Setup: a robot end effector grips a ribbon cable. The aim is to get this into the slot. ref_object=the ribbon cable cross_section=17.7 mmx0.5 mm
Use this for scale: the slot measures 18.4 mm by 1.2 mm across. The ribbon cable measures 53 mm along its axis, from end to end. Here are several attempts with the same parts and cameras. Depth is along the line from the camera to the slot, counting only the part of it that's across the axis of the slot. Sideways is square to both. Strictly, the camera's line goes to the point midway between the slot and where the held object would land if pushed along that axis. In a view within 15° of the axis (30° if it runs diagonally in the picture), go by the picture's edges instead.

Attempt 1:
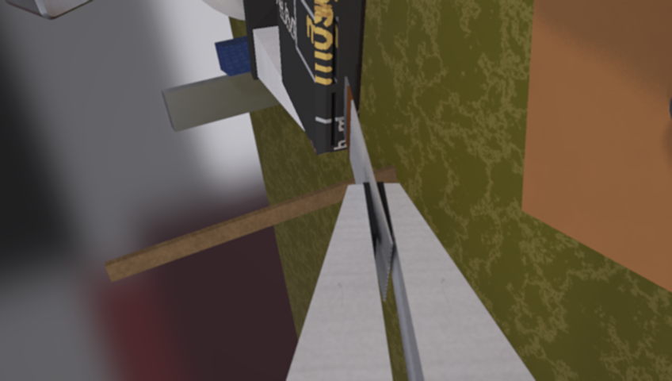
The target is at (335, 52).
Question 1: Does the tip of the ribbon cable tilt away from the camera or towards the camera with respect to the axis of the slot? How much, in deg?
Away, 5 degrees
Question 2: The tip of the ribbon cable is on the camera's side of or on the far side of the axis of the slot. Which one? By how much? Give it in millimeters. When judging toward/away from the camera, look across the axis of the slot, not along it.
Far side, 11.1 mm
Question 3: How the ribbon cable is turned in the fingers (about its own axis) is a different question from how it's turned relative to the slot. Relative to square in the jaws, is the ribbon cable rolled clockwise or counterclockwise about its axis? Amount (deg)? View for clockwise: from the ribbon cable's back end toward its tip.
Clockwise, 1 degree
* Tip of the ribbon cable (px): (345, 106)

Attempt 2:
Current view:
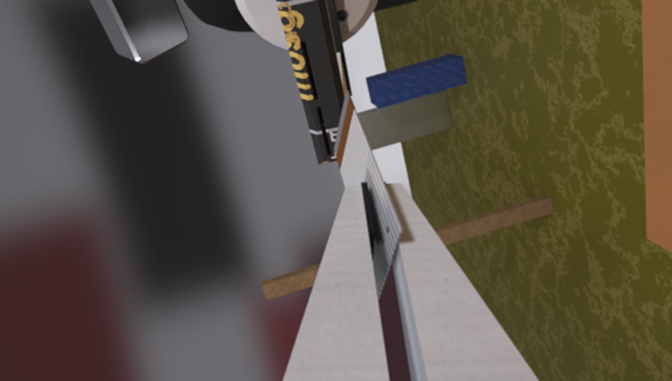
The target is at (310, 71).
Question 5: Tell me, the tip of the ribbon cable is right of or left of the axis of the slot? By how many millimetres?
Right, 6.5 mm
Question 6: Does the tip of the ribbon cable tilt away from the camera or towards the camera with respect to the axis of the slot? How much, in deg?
Away, 1 degree
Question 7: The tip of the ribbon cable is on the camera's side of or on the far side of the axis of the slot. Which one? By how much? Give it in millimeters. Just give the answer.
Far side, 5.5 mm
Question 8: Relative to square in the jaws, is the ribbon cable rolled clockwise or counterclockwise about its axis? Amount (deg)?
Clockwise, 11 degrees
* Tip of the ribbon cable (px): (340, 121)

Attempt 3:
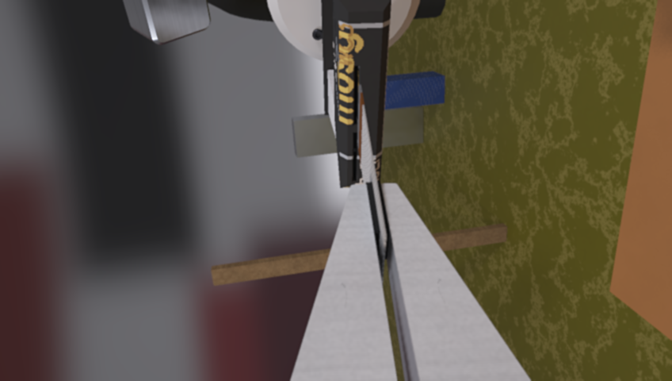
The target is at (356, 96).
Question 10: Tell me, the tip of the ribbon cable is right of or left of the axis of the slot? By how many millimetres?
0.0 mm
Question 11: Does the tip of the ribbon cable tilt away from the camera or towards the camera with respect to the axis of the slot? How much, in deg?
0 degrees
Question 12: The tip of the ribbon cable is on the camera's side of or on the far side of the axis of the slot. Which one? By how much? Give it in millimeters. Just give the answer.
0.0 mm
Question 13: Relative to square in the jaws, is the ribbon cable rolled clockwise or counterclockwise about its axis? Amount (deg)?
0 degrees
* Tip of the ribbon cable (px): (359, 114)
